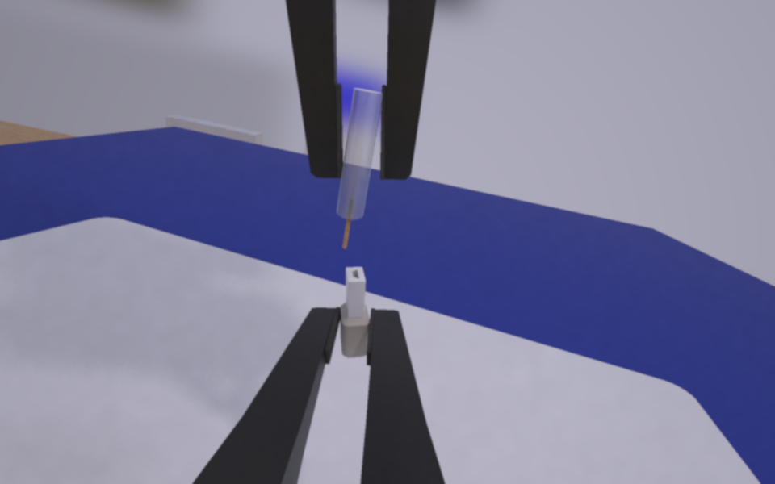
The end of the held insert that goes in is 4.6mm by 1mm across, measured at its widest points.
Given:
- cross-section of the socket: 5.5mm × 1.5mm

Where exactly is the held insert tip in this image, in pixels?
[344, 245]
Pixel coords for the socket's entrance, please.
[355, 274]
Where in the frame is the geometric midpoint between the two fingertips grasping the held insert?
[361, 177]
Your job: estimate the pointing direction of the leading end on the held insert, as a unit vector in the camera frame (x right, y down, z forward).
[-0.18, 0.92, 0.36]
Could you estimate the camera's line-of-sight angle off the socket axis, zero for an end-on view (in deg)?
63°
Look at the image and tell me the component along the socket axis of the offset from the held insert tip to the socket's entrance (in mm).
6.1 mm
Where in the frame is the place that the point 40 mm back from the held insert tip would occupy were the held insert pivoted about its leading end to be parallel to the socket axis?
[346, 88]
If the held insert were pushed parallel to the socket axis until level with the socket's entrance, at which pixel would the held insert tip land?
[344, 266]
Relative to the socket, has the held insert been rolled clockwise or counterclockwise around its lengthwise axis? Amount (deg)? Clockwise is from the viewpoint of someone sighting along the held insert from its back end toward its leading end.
Hard to tell from this view: somewhere between 27° clockwise and 1° counterclockwise. A closer look or another angle would help.
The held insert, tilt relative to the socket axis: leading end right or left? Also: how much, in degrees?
left, 8°
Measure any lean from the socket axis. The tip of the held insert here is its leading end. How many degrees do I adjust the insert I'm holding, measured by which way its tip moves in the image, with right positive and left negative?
8°
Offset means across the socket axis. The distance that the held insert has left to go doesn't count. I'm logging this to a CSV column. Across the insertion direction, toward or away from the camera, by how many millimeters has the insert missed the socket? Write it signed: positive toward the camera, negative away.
-4.9
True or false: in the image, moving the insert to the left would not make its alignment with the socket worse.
False
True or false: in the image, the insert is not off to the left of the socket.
False
